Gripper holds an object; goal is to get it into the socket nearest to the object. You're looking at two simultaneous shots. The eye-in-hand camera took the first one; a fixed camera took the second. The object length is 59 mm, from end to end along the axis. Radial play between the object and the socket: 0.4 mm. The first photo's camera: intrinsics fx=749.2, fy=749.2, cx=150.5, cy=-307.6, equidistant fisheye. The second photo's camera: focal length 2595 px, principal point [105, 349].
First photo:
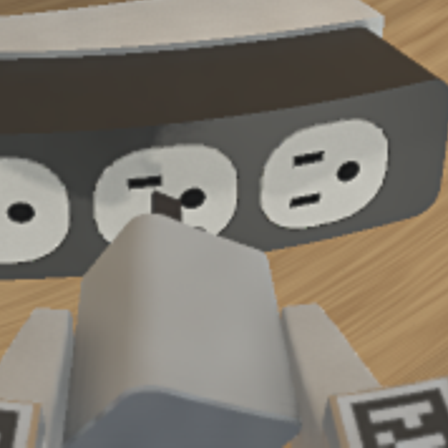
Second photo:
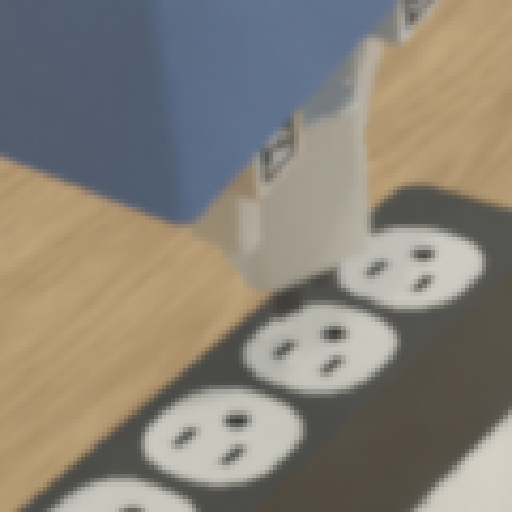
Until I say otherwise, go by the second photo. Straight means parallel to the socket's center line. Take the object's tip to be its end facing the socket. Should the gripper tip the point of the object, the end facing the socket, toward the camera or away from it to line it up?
Toward the camera
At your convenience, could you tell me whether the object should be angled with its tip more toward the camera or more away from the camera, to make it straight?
Toward
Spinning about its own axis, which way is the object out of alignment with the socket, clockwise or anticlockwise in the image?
It's out clockwise.
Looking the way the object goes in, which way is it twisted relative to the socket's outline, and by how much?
Clockwise, 29°
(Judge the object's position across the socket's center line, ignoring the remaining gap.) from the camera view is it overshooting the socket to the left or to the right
to the left
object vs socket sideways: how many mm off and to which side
5.0 mm, left
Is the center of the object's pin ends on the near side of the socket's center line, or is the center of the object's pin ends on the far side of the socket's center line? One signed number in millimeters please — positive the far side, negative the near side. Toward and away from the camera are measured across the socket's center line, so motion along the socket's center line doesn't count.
0.6
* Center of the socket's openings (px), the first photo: [167, 201]
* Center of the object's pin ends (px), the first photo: [172, 224]
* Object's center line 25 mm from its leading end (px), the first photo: [175, 304]
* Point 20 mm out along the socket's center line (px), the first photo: [187, 250]
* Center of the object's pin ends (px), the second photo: [295, 289]
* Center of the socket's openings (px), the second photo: [320, 346]
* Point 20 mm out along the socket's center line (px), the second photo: [317, 273]
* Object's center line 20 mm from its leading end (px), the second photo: [288, 226]
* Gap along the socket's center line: 15.4 mm
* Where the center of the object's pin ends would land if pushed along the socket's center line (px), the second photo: [298, 345]
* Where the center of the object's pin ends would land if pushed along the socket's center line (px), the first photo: [157, 187]
